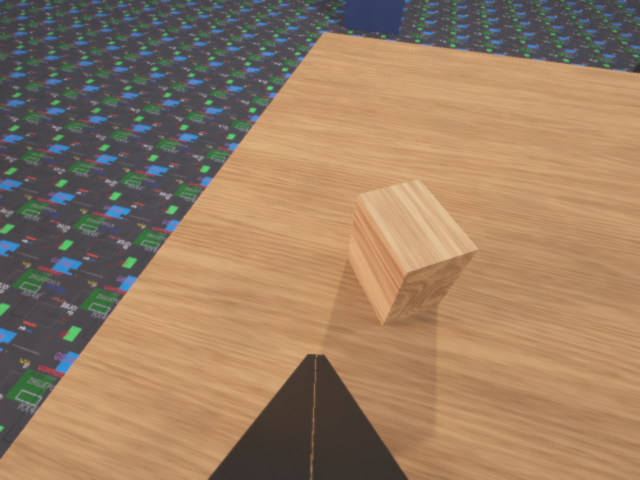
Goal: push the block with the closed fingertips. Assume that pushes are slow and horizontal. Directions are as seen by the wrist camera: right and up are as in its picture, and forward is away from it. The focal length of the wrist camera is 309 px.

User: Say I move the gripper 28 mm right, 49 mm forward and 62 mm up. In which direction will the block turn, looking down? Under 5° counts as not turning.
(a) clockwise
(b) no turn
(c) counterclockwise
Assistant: a

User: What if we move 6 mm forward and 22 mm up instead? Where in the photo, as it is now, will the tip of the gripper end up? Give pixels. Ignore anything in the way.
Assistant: (316, 309)
